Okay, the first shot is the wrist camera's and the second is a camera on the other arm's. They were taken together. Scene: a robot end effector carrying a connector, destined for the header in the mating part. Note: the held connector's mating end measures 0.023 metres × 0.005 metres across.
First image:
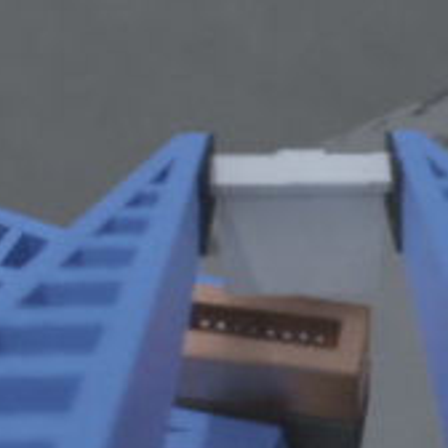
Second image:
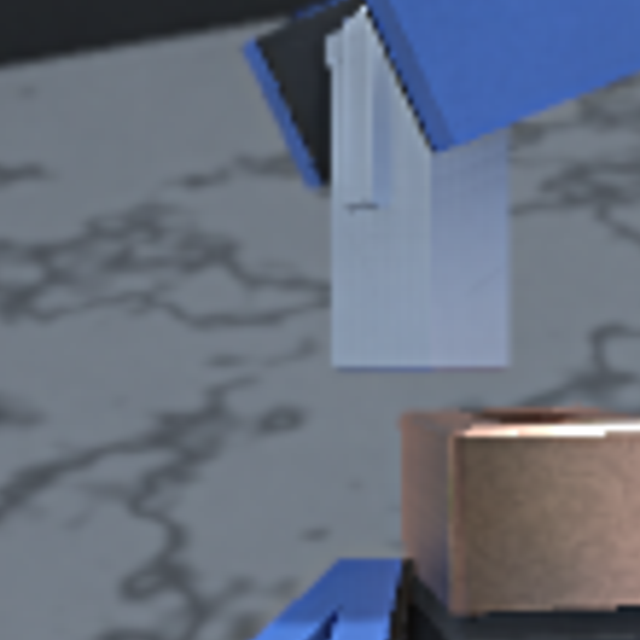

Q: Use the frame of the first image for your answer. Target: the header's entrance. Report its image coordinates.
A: [261, 324]
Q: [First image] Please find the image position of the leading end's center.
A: [300, 281]
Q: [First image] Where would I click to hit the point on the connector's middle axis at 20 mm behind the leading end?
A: [300, 186]
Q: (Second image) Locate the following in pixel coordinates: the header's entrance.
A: [524, 416]
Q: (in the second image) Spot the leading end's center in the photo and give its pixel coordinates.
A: [415, 371]
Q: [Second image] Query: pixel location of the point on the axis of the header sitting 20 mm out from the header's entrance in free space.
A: [516, 101]
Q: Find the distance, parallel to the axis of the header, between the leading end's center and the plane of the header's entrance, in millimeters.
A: 2.9 mm
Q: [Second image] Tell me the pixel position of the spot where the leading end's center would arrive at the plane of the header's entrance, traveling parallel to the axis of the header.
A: [416, 416]
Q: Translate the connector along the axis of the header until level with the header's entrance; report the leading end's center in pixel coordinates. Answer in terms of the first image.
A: [301, 295]
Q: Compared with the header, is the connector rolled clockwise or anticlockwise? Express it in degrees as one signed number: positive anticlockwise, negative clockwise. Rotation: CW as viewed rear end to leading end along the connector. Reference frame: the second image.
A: +11
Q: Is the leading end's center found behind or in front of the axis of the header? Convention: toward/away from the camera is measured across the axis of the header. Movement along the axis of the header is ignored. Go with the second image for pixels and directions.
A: behind
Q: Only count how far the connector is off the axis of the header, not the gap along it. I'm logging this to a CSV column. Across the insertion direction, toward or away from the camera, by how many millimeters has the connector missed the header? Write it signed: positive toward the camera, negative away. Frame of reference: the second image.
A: -3.9
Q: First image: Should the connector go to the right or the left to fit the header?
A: It should go to the left.
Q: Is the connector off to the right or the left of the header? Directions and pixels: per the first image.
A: It's off to the right.
